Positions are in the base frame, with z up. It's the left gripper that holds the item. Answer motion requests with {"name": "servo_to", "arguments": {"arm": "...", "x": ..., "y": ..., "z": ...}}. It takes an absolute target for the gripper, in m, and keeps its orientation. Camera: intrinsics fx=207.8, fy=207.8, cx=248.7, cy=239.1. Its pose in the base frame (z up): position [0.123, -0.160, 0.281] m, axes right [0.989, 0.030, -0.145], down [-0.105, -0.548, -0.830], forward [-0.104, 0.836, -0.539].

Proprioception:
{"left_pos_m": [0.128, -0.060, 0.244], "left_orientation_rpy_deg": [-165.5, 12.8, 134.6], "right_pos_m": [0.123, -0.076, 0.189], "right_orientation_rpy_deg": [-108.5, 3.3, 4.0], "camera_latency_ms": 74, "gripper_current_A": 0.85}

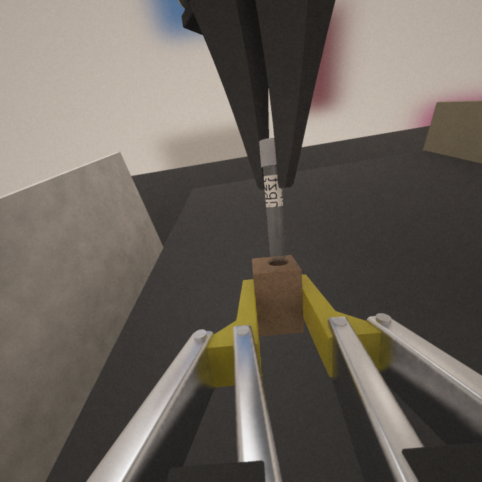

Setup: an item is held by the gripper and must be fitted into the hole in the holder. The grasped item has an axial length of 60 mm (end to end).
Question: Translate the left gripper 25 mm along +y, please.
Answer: {"name": "servo_to", "arguments": {"arm": "left", "x": 0.128, "y": -0.035, "z": 0.244}}
